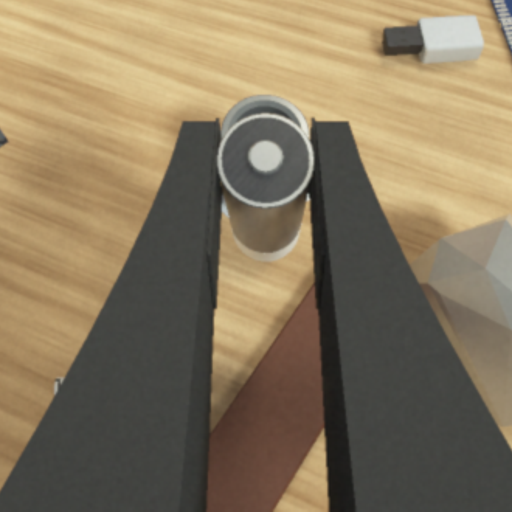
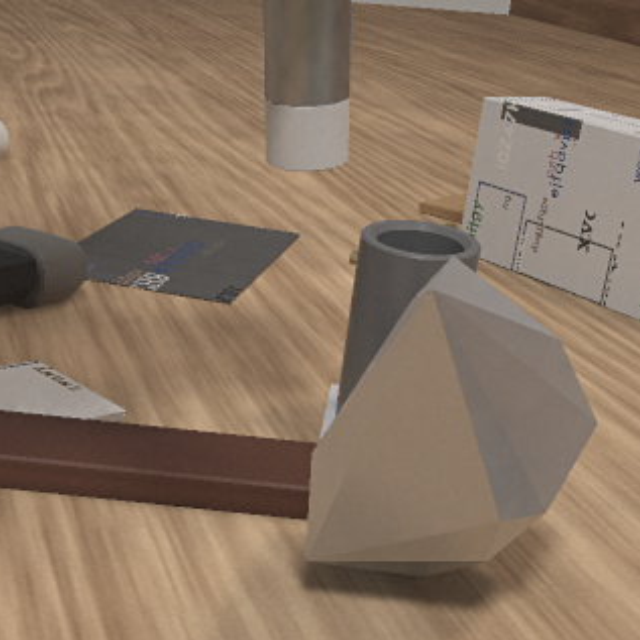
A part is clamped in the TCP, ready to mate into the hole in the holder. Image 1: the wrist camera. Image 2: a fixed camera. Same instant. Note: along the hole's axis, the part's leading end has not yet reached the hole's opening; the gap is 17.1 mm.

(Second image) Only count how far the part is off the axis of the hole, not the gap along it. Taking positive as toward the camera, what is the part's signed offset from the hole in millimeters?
+19.1 mm
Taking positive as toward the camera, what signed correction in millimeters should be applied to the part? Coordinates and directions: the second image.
-19.1 mm
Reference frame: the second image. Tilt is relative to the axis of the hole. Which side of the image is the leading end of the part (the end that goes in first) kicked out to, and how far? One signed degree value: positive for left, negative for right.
-6°
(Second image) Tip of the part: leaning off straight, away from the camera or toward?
Away
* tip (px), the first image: [265, 226]
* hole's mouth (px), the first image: [265, 133]
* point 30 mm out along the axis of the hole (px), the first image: [271, 75]
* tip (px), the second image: [306, 160]
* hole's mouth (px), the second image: [421, 237]
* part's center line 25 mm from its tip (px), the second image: [307, 9]
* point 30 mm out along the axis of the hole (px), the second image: [447, 76]
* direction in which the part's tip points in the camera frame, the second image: [0.04, 0.86, 0.50]
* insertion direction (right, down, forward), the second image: [-0.07, 0.87, 0.49]
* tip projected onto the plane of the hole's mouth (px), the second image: [295, 255]
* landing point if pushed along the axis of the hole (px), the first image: [262, 249]
